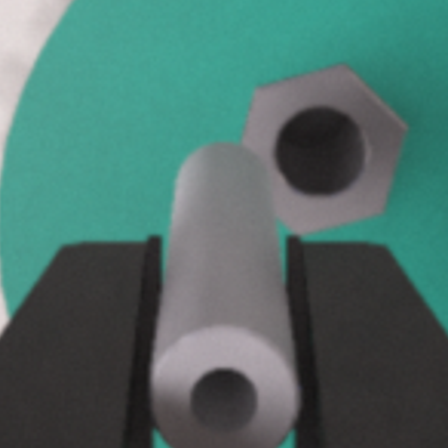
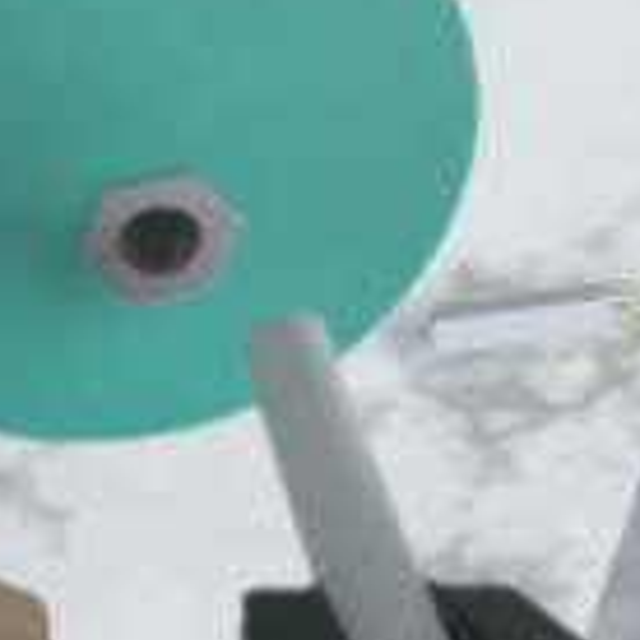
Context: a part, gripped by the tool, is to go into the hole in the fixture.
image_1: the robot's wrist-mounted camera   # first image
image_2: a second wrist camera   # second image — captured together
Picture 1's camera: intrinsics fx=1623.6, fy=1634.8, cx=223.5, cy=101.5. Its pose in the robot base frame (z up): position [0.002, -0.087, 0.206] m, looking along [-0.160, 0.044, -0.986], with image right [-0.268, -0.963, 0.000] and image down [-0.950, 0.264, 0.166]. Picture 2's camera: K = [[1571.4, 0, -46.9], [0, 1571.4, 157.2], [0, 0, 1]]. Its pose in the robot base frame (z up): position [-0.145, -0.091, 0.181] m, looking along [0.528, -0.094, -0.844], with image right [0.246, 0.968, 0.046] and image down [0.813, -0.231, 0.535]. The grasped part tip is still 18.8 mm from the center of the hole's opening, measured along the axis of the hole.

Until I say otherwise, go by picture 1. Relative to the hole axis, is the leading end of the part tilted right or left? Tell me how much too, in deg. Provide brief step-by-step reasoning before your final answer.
Leading end at x=223, y=189
50 mm back along its center line: x=223, y=354
If it were straight, that would be at x=223, y=354
The difference has a component of 0.0 px left
At about 15.06 px/mm, that's 0.0 / 15.06 = 0.0 mm
Its tail end leans asin(0.0 / 50) = 0° that way
So: 0°
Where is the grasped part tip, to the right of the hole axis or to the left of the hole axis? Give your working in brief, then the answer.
Leading end at x=223, y=189, hole at x=320, y=152
Gap along the axis ≈ 18.8 mm
Pushed straight in, it lands at x=223, y=150
Its miss has a component of 96.7 px left
Scale that way ≈ 9.25 px/mm
Offset = 96.7 / 9.25 = 10.5 mm
So: left
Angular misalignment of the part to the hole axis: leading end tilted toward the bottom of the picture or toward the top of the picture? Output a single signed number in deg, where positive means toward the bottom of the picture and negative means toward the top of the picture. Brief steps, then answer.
Leading end at x=223, y=189
50 mm back along its center line: x=223, y=354
If it were straight, that would be at x=223, y=354
The difference has a component of 0.0 px toward the bottom of the picture
At about 14.57 px/mm, that's 0.0 / 14.57 = 0.0 mm
Its tail end leans asin(0.0 / 50) = 0° that way
So: 0
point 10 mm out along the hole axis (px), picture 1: x=326, y=171
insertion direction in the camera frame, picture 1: [0.00, -0.17, 0.99]
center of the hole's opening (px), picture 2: x=159, y=242
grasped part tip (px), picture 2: x=284, y=345
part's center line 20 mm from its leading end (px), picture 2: x=330, y=478
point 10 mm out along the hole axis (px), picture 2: x=173, y=295
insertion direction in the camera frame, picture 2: [-0.05, -0.53, 0.84]
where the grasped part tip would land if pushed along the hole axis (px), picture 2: x=248, y=243
